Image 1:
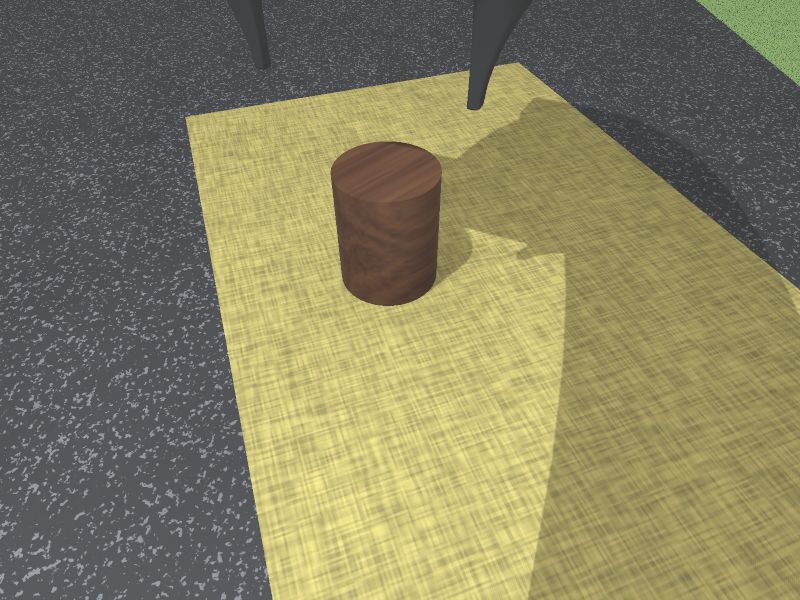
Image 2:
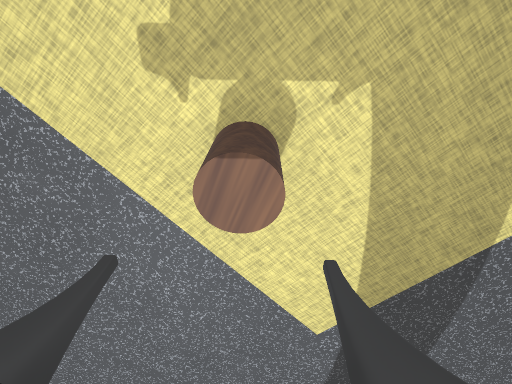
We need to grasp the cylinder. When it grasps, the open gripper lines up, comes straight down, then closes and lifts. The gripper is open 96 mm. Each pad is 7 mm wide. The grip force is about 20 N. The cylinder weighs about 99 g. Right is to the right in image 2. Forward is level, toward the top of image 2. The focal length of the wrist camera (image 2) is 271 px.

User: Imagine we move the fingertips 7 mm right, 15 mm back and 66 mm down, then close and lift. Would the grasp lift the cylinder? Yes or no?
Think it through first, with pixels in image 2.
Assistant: Open fingertips: (176, 211) and (312, 214)
Their height above the table: 49 mm
Way in: clear.
The fingers overlap it by 20 mm from their tips.
They meet a corner or a slope.
That's too steep for friction to hold.
Answer: No

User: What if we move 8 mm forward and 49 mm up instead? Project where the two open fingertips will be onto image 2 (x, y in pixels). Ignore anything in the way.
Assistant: (32, 353) and (359, 363)

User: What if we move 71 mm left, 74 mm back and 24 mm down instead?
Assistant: (56, 316) and (197, 319)
